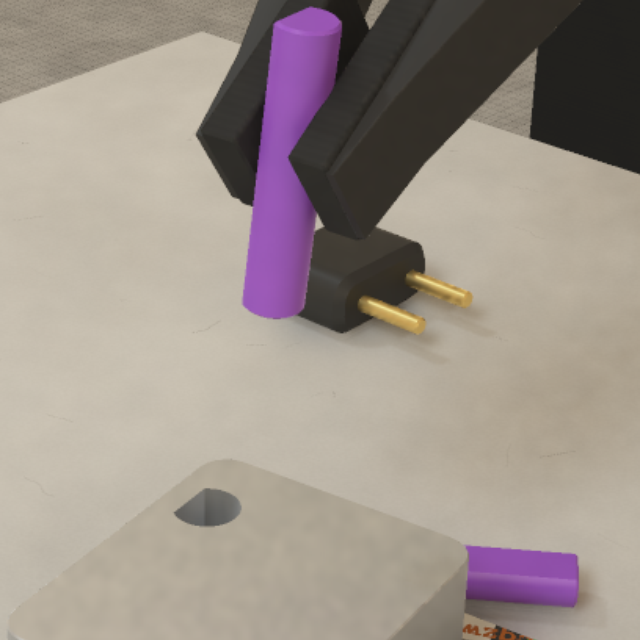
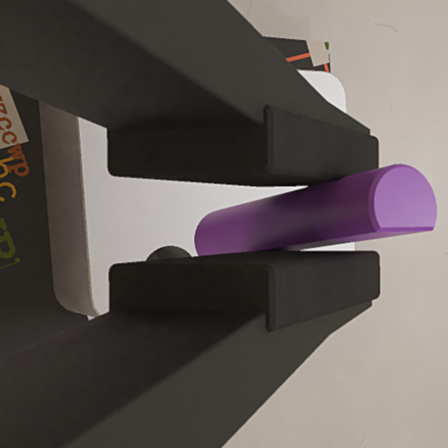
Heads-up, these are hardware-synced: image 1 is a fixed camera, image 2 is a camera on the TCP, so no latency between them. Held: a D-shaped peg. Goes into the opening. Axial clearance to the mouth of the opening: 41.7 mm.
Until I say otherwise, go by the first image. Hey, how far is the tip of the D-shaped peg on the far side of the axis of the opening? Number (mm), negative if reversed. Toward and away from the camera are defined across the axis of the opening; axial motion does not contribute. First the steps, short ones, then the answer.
The first image: tip at [272, 303], opening at [206, 507]
The second image: tip at [223, 241], opening at [170, 274]
Let g be the gap along the axis, d the offset away from the first image's camera, and s the offset to the right in the first image
s ≈ 11.2 mm
In the first image it looks 35.2 mm out along the axis: 0.83 g + 0.55 d - 0.01 s = 35.2
In the second image it looks 8.0 mm out along the axis: 0.39 g - 0.63 d - 0.67 s = 8.0
Solving: g = 41.7 mm, d = 1.2 mm
So: 1.2
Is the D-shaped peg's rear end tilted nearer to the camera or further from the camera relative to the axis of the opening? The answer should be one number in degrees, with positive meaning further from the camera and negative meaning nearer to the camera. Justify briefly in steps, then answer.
If it were straight, the D-shaped peg would be seen about 62° from end-on
It's seen about 60° from end-on
Its rear end leans 62 - 60 = 2° nearer to the camera, so its tip points further from the camera
So: -2
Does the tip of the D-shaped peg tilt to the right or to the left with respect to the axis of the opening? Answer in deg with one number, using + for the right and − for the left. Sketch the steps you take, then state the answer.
Tip at [272, 303]
50 mm back along its center line: [305, 34]
If it were straight, that would be at [277, 26]
The difference has a component of 27.8 px to the right
At about 6.29 px/mm, that's 27.8 / 6.29 = 4.4 mm
Its rear end leans asin(4.4 / 50) = 5° that way, so its tip points to the left
So: -5
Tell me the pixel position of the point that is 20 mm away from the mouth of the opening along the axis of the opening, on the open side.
[206, 413]
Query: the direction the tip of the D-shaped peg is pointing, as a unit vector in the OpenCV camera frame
[-0.07, 0.83, 0.55]
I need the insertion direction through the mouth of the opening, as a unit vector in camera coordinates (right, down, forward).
[0.02, 0.86, 0.50]
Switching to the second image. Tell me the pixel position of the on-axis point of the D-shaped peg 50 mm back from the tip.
[393, 208]
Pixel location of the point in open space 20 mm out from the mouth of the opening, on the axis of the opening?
[209, 278]
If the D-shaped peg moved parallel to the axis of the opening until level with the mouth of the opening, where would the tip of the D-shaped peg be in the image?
[135, 237]
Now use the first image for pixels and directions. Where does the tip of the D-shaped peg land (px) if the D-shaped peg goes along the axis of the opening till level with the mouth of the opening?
[268, 504]
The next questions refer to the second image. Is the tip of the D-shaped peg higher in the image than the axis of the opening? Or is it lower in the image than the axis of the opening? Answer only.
Higher
